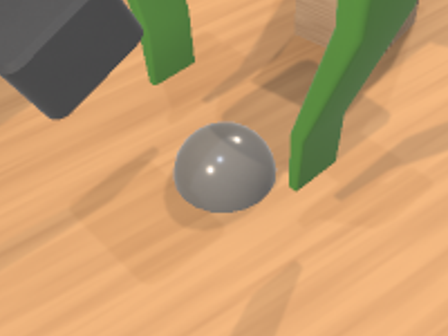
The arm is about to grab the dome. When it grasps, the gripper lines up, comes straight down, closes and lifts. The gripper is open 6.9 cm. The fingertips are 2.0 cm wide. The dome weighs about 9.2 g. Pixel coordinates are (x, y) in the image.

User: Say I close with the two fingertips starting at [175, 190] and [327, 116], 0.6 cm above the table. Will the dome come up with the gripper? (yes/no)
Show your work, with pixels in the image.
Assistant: Way in: clear.
The fingers overlap it by 1.4 cm from their tips.
Width at the pads: 3.6 cm
Once gripped, the pads press on it about 20° from head-on.
Weight: about 9.2 g
Center of mass: [224, 160], 0.1 cm horizontally from the middle of where it's gripped
The pads can hold that.
Answer: yes
